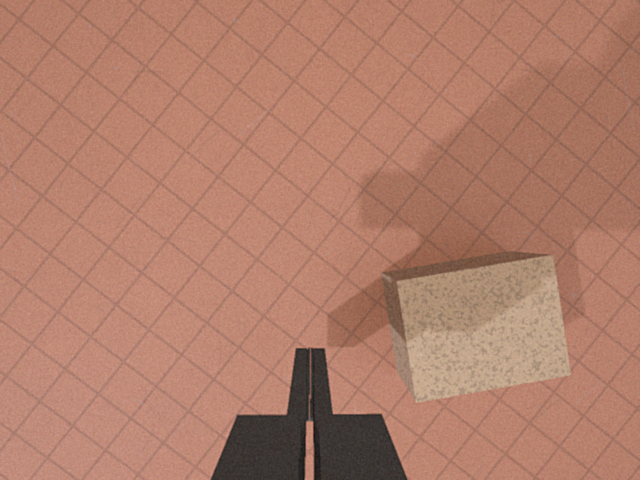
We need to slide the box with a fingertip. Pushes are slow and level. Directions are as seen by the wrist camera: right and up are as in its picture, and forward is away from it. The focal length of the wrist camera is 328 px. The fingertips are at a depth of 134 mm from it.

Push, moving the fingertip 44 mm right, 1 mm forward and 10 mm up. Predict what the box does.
It slides along with almost no turn.

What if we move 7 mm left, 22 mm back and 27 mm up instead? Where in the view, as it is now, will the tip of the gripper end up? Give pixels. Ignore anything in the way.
(287, 310)

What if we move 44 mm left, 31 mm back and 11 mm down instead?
(165, 440)

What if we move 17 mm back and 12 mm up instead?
(308, 351)
